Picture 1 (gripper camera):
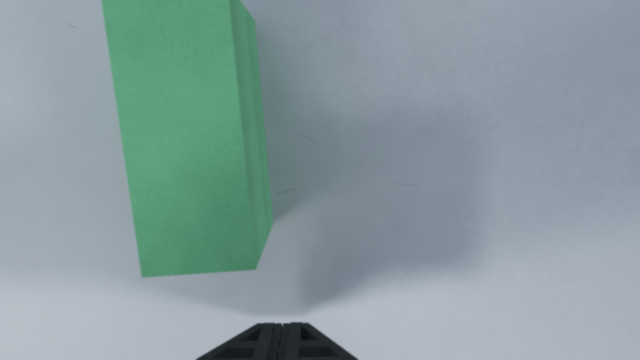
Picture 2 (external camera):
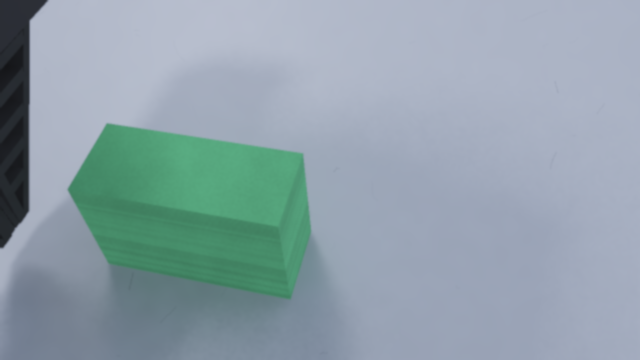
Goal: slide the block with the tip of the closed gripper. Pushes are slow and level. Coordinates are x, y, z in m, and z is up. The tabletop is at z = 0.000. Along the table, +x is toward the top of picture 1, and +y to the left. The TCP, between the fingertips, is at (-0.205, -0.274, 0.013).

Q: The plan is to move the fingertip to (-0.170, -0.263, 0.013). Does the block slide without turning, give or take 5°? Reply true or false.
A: true

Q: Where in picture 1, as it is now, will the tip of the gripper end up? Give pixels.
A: (237, 208)

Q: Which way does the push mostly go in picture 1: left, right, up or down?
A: up

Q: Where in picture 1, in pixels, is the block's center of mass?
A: (205, 132)
